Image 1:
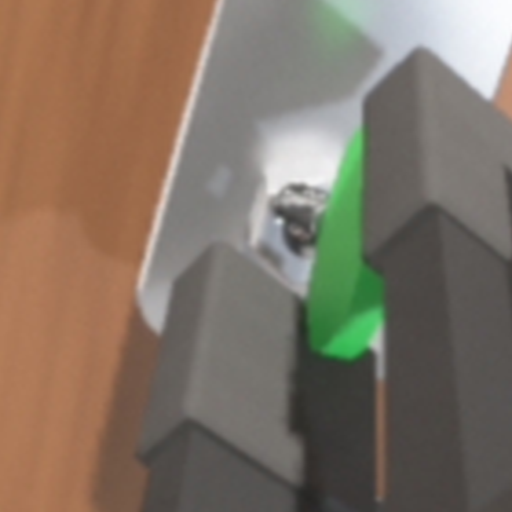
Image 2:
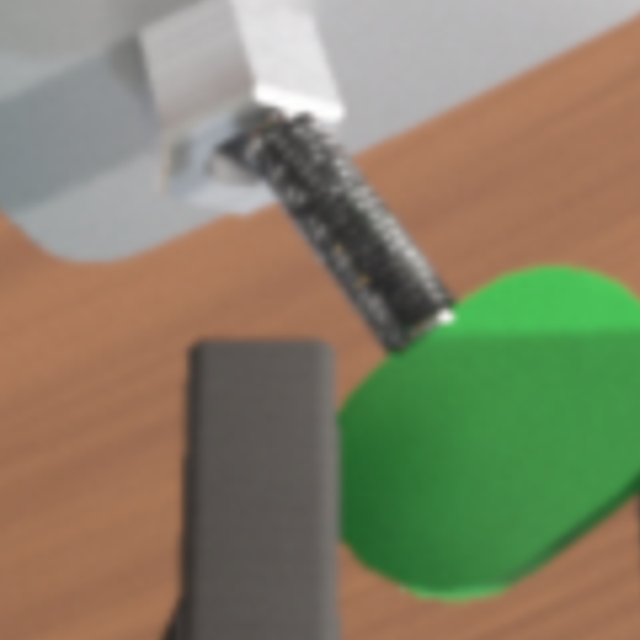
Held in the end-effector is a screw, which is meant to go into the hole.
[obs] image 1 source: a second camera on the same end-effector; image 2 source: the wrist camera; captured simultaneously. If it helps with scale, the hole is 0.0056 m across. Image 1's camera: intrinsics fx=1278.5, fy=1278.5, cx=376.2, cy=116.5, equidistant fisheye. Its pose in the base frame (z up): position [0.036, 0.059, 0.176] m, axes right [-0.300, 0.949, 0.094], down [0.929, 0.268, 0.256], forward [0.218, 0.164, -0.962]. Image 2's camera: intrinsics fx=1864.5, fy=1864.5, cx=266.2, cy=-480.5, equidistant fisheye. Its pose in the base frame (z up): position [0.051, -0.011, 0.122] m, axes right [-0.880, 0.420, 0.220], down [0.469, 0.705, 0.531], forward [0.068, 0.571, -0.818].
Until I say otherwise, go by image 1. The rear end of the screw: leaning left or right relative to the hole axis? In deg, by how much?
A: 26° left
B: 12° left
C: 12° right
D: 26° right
C
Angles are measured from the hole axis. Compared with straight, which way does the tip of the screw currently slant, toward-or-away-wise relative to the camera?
Away from the camera
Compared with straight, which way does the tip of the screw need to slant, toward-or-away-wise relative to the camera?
Toward the camera
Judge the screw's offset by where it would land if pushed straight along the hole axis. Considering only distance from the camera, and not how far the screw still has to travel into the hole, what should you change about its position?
Move it farther from the camera
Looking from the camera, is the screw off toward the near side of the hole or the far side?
Near side
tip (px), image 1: [296, 205]
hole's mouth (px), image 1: [309, 233]
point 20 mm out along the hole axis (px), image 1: [319, 312]
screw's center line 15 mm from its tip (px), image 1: [334, 225]
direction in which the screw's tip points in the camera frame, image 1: [-0.28, -0.05, 0.96]
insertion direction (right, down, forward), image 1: [-0.09, -0.26, 0.96]
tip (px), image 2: [281, 135]
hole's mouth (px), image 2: [251, 158]
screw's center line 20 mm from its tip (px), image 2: [469, 390]
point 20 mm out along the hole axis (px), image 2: [332, 442]
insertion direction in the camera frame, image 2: [-0.22, -0.53, 0.82]
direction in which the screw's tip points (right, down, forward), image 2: [-0.48, -0.48, 0.73]
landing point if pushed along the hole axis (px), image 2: [277, 121]
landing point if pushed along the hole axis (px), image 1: [295, 202]
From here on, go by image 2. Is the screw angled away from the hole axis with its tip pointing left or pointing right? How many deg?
16° left
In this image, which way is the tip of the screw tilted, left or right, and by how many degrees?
Left, 16 degrees
